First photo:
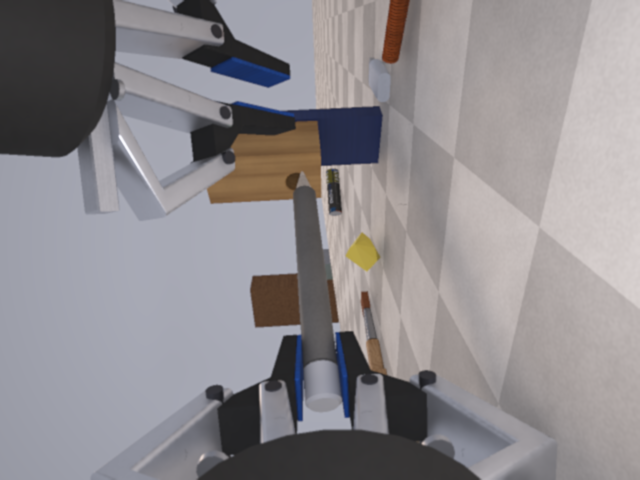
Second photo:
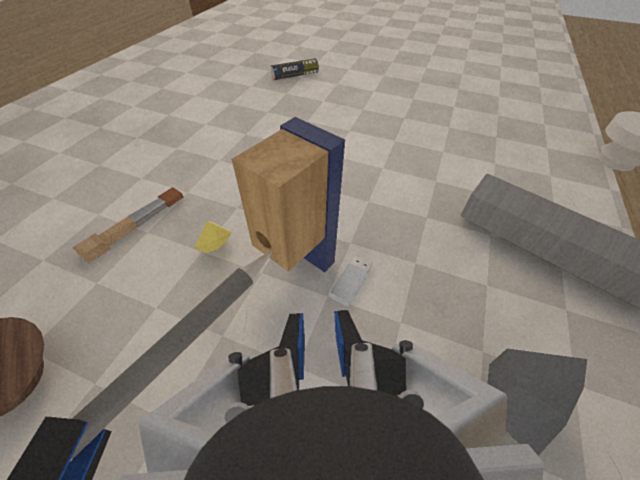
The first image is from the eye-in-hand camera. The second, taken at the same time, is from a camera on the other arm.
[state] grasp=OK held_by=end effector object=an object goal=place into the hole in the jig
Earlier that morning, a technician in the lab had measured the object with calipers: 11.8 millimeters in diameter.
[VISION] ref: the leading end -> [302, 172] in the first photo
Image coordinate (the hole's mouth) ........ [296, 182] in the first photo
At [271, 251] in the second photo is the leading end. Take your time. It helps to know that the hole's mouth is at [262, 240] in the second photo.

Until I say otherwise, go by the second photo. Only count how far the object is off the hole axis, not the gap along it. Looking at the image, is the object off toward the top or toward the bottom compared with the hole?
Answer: It's off toward the bottom of the image.
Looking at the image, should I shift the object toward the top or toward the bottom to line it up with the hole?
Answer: Shift it toward the top of the image.
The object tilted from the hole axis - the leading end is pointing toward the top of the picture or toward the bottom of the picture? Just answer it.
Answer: up
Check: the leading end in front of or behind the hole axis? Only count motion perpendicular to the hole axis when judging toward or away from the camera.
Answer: in front
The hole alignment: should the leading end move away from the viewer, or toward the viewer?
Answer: away
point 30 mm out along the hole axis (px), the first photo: [297, 218]
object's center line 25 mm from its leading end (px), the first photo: [304, 199]
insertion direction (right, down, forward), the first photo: [-0.06, -0.70, 0.71]
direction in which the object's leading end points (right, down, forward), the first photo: [-0.08, -0.68, 0.73]
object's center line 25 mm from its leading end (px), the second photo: [240, 281]
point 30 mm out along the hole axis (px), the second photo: [221, 274]
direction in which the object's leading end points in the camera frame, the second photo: [0.61, -0.62, 0.49]
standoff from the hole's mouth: 0.04 cm
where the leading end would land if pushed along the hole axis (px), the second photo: [272, 250]
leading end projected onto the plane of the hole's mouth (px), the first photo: [302, 171]
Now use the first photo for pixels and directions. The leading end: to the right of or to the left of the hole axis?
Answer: right
